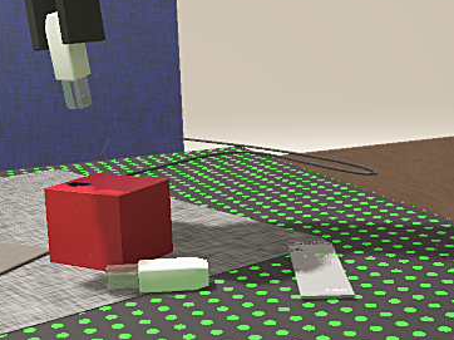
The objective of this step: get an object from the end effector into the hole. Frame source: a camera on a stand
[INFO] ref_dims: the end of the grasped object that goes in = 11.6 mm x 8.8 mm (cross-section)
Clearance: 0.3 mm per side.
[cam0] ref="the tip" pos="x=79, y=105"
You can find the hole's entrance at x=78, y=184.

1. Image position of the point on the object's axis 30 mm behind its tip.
x=67, y=47

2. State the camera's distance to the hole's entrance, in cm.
43.2 cm

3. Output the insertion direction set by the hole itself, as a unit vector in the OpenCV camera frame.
[0.05, 0.98, 0.18]

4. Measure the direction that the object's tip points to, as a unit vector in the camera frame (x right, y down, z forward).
[0.16, 0.93, 0.34]

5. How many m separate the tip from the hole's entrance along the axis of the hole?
0.0427 m

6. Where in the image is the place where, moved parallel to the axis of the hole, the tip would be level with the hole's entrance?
x=85, y=189

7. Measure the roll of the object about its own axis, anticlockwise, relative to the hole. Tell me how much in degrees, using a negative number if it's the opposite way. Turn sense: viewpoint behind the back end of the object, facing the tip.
-5

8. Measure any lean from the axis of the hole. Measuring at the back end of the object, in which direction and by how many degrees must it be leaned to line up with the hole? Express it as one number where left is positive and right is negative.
-7°

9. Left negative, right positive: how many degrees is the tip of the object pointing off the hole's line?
7°

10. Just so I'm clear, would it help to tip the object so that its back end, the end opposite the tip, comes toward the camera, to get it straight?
No

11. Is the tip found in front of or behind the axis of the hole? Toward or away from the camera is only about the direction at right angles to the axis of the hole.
in front

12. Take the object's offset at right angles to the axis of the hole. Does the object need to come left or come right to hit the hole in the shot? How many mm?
Left, 3.4 mm

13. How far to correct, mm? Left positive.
3.4 mm
